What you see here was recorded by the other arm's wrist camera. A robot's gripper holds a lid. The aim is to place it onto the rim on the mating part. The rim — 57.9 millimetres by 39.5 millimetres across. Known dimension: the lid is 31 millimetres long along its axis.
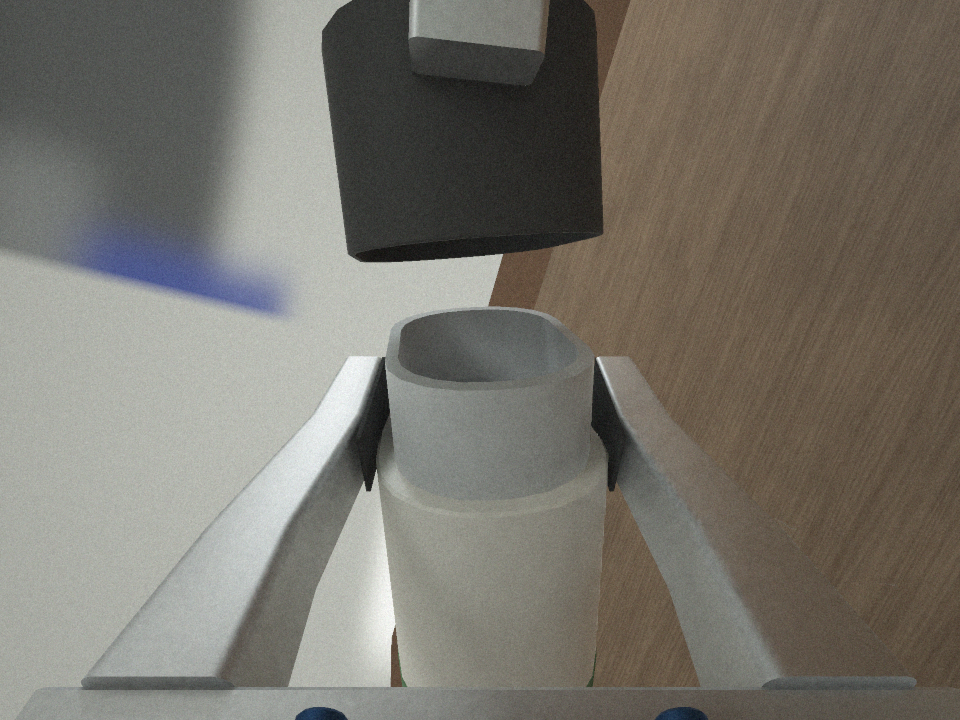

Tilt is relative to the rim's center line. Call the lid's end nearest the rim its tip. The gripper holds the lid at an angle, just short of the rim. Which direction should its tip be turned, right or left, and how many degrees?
Left, 3 degrees
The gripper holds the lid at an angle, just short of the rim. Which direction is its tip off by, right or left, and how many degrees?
Right, 3 degrees
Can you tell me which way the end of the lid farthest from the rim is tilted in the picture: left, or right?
Left
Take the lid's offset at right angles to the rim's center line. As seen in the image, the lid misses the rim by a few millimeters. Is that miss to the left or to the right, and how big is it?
To the left, 2.4 mm
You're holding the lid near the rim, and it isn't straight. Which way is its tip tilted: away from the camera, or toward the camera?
toward
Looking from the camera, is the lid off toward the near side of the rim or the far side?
Near side
